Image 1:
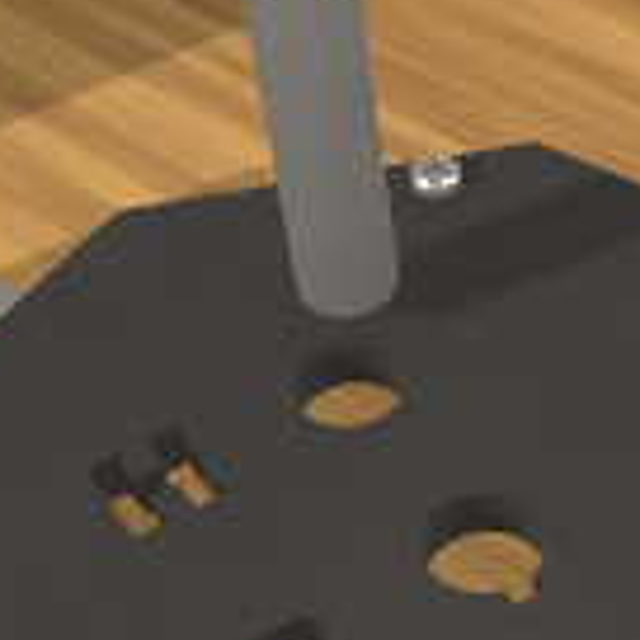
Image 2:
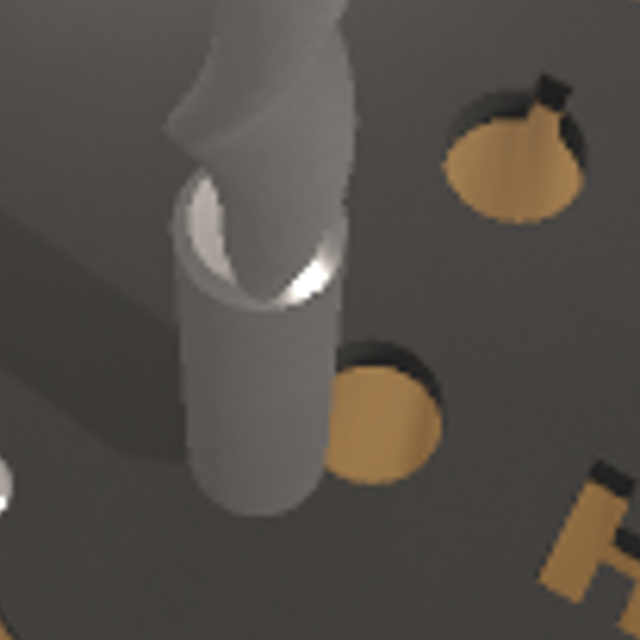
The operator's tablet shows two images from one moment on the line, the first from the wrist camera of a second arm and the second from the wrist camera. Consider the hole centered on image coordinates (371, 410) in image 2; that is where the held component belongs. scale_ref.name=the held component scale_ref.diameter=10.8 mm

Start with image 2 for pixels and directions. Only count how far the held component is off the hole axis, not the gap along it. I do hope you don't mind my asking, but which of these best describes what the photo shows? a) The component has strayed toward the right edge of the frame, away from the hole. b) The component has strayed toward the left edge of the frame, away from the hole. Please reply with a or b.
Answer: b
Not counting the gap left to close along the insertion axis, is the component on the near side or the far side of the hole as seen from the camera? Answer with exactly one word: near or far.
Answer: near
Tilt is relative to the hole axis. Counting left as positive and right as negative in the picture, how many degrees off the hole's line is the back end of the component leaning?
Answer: -3°
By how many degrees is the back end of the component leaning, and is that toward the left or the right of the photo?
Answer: 3°, toward the right.
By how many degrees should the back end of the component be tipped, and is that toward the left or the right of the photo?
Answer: 3°, toward the left.
